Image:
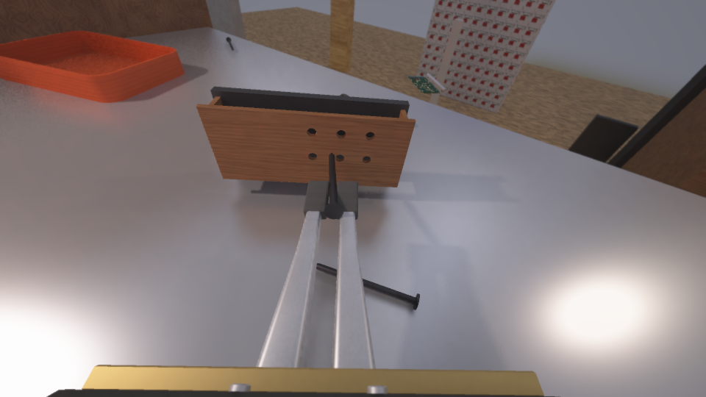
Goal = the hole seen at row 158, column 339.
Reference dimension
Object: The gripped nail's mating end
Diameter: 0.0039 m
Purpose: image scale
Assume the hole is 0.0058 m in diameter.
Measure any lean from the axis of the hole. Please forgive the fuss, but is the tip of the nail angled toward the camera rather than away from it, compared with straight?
No
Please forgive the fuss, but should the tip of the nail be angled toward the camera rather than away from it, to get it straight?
Yes
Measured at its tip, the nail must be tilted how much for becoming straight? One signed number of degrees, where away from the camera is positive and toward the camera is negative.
-11.7°
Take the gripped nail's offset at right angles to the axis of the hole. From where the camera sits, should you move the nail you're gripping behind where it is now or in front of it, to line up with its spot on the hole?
Behind
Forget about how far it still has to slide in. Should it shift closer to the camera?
No
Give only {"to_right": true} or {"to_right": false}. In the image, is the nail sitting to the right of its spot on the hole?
{"to_right": false}
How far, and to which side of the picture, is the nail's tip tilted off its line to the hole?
3.0° to the left
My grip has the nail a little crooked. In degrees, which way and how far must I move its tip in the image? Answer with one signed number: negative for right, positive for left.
-3.0°
